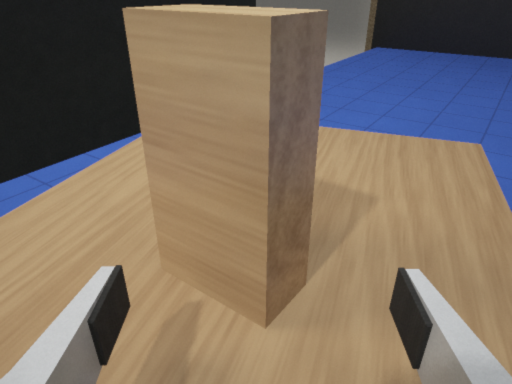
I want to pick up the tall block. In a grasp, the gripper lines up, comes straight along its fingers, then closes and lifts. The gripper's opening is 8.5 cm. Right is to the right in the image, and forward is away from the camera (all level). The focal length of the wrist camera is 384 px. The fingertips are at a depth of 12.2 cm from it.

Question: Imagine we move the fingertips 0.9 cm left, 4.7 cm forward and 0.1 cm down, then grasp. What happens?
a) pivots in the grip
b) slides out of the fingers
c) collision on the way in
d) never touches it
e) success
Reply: e
